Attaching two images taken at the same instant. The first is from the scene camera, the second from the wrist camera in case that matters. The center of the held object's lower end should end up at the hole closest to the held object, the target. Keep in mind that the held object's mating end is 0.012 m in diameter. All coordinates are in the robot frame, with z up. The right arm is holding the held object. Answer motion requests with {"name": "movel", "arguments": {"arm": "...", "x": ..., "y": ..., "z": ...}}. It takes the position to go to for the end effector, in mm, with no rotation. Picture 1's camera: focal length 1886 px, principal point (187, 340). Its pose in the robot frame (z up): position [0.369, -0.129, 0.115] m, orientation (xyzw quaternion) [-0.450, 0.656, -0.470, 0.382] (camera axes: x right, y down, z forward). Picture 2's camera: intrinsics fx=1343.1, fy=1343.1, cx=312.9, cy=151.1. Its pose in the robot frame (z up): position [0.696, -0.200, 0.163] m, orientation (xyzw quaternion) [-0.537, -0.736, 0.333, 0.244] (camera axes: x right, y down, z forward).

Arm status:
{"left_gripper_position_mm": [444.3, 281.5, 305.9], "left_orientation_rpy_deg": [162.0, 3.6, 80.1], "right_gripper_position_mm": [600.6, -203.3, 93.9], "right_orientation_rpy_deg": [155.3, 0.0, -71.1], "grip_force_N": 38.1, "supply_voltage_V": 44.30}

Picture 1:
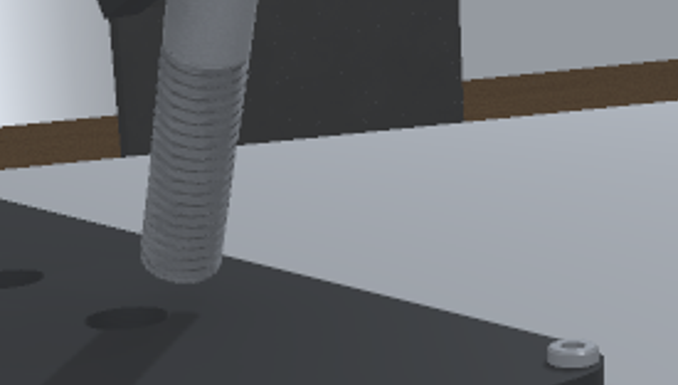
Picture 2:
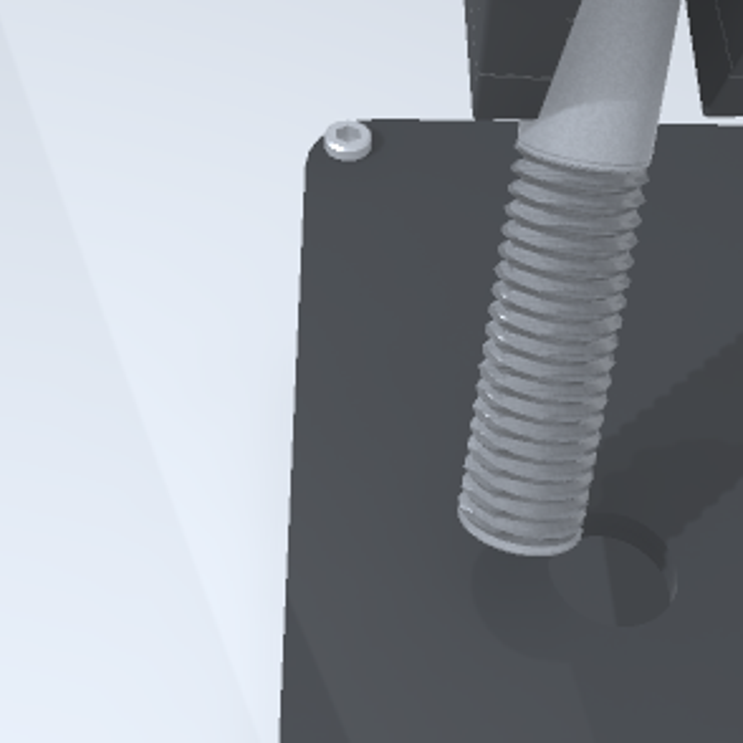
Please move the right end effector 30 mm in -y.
{"name": "movel", "arguments": {"arm": "right", "x": 600.6, "y": -233.3, "z": 93.9}}
